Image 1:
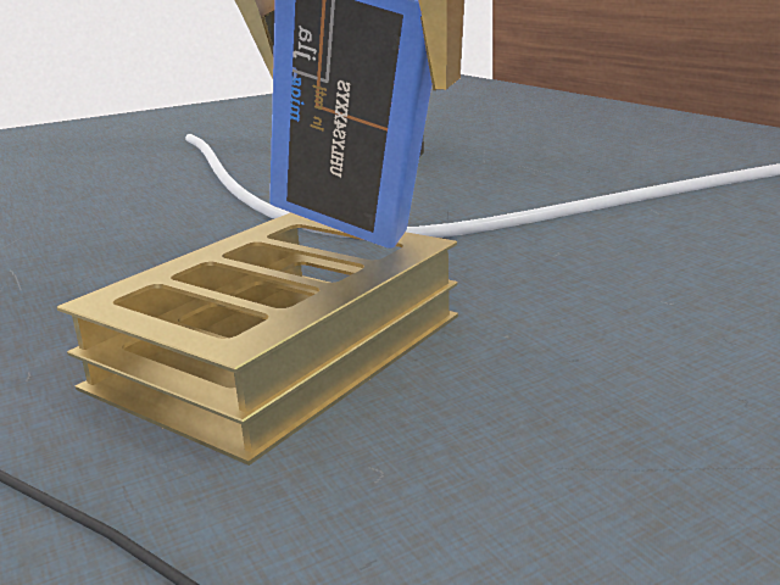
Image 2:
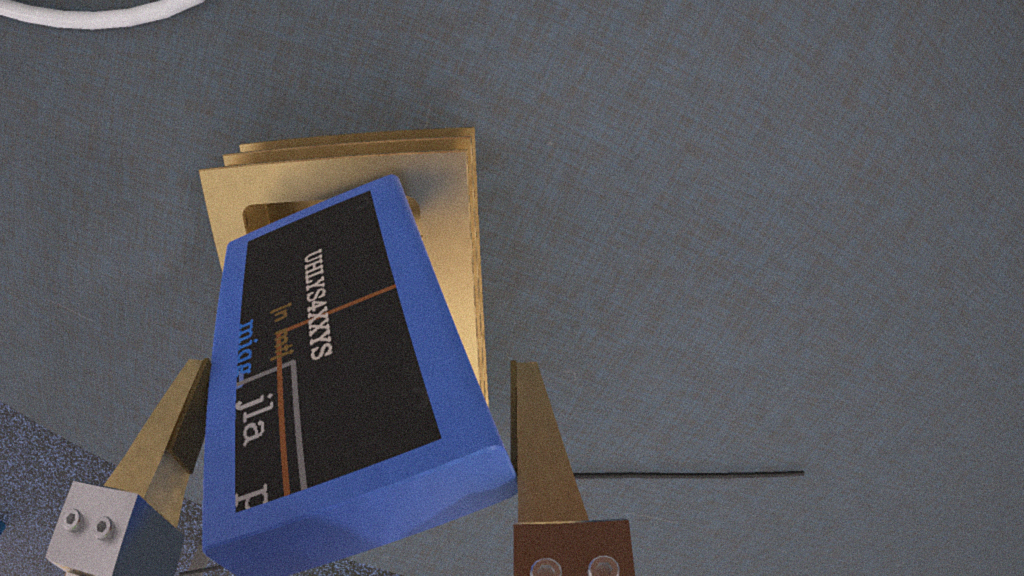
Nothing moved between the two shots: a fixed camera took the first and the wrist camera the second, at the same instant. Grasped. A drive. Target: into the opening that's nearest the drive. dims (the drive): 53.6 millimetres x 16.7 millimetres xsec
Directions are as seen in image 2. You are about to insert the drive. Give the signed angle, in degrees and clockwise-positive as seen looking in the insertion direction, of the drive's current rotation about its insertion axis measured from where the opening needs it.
-13°
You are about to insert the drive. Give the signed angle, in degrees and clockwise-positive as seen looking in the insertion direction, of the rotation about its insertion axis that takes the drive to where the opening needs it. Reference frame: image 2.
+13°
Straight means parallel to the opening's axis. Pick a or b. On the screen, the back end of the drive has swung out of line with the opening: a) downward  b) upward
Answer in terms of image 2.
a
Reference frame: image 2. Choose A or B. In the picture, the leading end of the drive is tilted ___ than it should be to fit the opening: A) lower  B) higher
B
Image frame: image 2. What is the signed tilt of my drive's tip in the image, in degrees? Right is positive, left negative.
-19°
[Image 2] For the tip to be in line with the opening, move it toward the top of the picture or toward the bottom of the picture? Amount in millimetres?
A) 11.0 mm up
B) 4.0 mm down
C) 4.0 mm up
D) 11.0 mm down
B
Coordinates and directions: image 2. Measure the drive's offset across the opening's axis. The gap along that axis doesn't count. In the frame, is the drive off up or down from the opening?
up
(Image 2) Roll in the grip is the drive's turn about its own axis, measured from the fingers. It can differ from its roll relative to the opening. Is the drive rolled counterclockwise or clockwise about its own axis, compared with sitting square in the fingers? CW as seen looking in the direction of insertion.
counterclockwise
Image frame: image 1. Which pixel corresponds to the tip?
(338, 216)
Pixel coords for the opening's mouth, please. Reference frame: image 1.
(333, 240)
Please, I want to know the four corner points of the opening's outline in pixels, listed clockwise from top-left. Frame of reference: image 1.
(262, 237), (295, 223), (407, 244), (376, 261)
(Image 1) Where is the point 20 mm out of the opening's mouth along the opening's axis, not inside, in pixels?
(329, 191)
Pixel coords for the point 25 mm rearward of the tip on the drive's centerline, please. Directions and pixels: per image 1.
(343, 162)
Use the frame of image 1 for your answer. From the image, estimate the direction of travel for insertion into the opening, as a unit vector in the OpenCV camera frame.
[0.05, 0.92, 0.39]
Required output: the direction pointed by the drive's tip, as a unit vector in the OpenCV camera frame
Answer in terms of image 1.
[-0.12, 0.74, 0.66]
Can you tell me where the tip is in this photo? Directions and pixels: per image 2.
(318, 230)
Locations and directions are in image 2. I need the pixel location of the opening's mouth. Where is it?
(329, 231)
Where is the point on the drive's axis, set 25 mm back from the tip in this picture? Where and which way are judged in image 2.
(323, 280)
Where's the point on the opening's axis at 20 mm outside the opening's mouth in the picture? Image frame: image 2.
(308, 259)
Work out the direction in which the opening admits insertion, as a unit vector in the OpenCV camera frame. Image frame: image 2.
[0.00, -0.48, 0.88]
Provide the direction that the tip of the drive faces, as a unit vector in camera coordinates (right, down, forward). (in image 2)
[-0.33, -0.58, 0.74]
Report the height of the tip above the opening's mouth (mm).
9.0
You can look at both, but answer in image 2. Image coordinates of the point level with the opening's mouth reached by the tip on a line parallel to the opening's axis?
(328, 219)
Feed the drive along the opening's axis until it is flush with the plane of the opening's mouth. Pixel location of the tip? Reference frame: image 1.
(339, 238)
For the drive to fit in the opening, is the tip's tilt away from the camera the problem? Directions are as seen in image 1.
Yes
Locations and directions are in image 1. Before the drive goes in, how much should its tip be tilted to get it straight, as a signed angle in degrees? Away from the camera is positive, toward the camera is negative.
-20°
